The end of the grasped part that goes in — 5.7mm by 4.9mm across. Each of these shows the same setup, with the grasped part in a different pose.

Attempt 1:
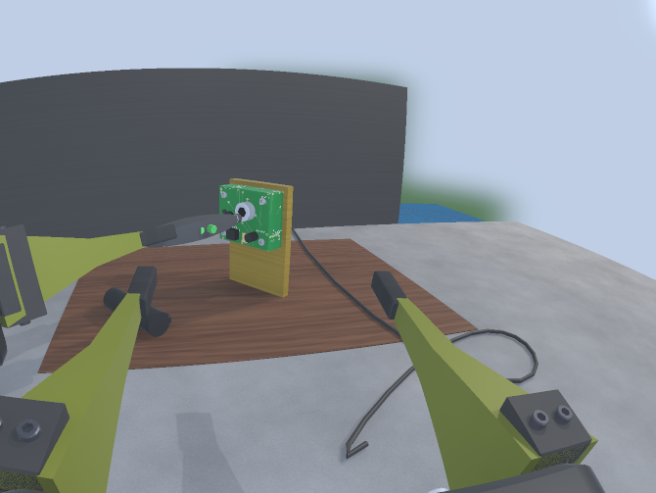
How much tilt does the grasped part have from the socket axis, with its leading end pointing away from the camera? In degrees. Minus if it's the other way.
0
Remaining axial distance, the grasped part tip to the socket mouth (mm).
7.7 mm

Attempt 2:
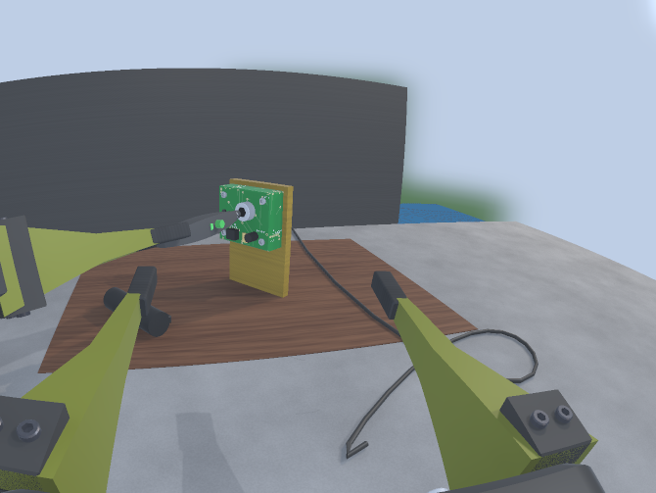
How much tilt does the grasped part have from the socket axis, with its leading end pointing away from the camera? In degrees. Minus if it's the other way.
10
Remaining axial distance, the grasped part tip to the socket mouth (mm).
5.9 mm

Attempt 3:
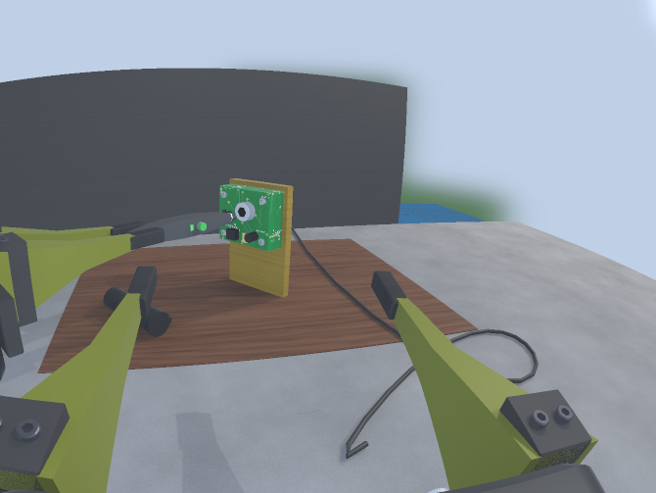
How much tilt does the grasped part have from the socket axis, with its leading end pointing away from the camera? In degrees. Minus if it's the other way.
-6
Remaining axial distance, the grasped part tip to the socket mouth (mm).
7.1 mm

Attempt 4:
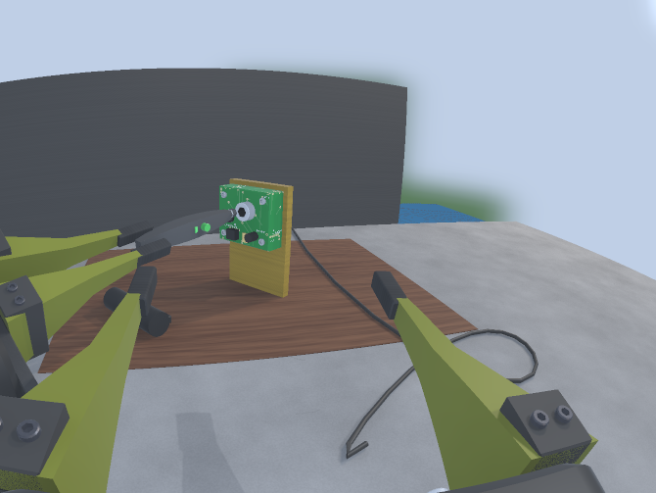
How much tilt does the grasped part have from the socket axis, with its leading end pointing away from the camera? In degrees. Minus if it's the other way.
-4
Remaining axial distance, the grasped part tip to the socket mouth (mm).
3.3 mm

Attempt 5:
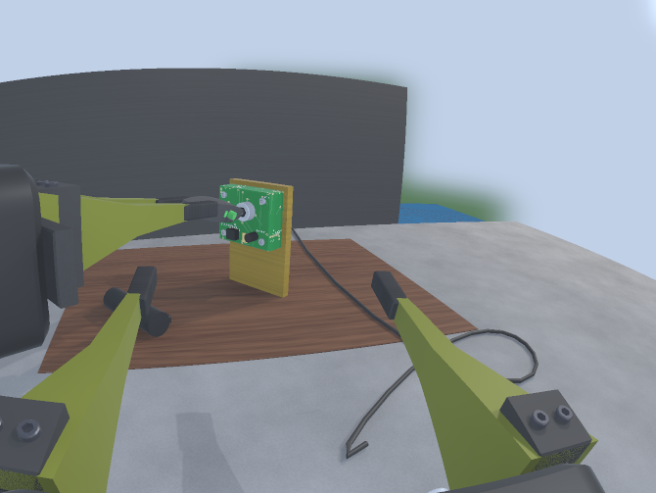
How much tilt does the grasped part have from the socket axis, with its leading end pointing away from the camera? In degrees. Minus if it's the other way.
23
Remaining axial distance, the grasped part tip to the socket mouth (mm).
1.2 mm

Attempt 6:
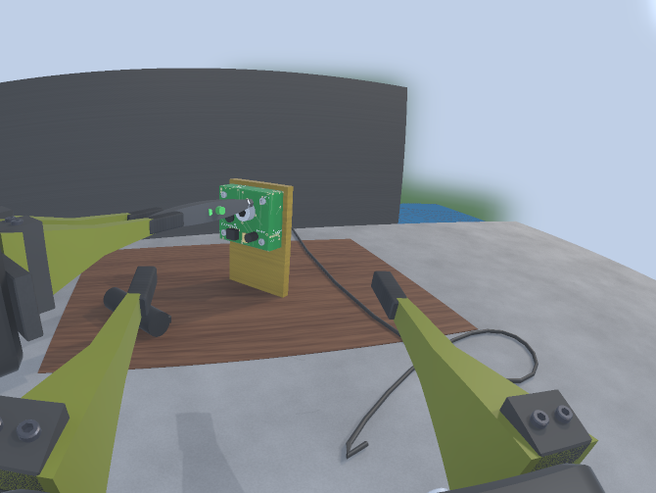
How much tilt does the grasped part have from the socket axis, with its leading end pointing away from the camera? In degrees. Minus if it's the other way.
-5
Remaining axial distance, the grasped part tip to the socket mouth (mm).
2.7 mm

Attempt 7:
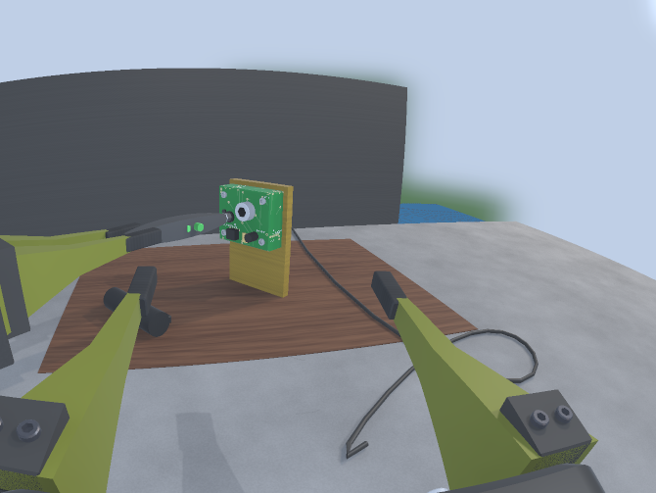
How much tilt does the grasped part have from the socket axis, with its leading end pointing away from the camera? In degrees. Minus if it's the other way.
-2
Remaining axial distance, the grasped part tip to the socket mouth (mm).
13.5 mm

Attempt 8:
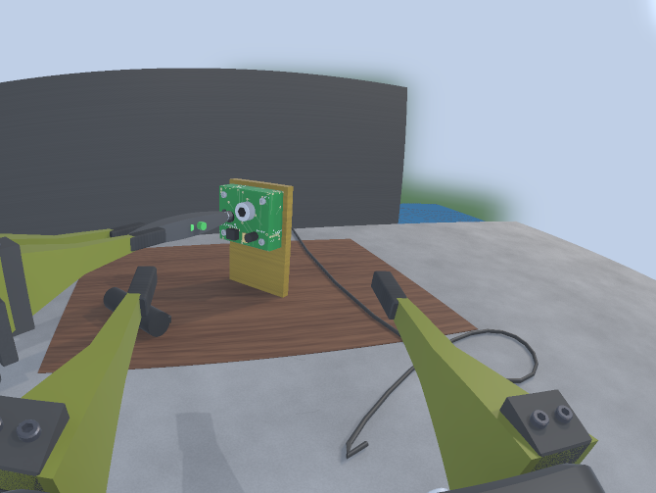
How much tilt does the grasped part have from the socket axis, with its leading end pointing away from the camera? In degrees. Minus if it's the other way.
0
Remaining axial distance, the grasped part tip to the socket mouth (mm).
11.2 mm
